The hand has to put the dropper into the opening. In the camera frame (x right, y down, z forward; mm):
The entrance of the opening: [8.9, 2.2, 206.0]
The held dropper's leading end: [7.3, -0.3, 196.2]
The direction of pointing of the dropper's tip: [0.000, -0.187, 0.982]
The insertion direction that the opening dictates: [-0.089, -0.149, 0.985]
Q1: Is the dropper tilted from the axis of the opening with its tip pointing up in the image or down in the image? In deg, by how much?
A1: Up, 2°
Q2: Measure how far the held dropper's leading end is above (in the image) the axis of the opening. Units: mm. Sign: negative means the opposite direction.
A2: 3.9
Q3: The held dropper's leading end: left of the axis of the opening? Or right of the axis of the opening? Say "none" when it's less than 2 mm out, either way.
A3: Left
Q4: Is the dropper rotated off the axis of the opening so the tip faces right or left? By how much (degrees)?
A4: Right, 5°
